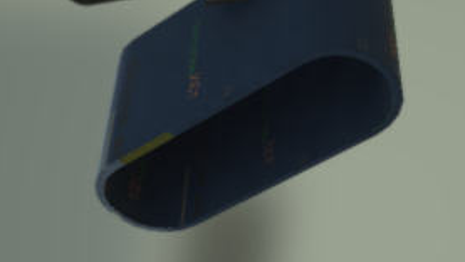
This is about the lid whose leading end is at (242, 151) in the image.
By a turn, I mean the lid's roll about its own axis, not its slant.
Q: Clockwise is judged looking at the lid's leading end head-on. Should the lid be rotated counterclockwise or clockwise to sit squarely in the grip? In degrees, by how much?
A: 25 degrees clockwise

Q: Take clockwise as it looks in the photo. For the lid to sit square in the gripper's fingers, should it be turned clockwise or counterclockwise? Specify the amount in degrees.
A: 25 degrees clockwise

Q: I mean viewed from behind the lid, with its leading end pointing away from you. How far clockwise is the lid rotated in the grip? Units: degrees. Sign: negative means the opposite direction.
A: 25

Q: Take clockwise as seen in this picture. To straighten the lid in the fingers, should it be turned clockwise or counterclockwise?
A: clockwise
